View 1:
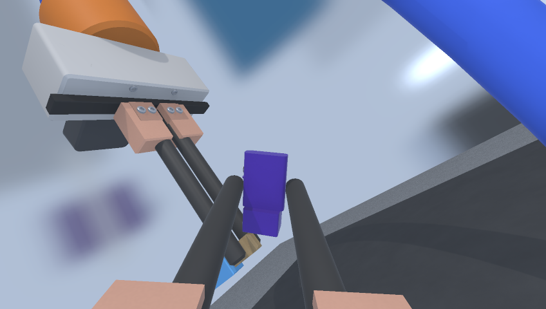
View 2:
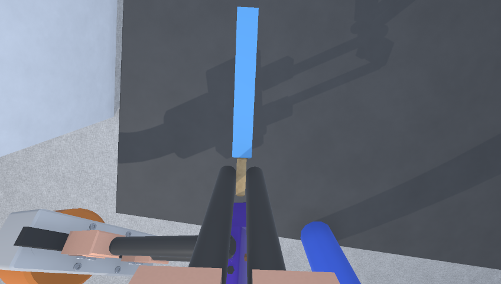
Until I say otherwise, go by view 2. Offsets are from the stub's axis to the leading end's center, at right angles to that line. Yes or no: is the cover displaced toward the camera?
Yes
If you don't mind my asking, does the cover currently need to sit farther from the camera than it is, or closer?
farther
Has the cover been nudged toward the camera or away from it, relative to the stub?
Toward it
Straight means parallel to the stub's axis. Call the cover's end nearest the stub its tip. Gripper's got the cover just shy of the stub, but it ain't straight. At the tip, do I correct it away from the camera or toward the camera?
Toward
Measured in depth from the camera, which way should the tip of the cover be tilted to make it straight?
Toward the camera
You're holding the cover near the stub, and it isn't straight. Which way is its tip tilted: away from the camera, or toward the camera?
away
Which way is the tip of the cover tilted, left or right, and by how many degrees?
Right, 1.6 degrees
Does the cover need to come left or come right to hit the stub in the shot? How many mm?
Left, 1.4 mm
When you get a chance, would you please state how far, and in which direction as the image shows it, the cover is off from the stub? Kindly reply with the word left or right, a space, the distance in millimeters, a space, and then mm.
right 1.4 mm
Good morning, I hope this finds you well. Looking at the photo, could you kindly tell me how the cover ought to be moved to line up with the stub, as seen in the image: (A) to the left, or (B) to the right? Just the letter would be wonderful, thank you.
A
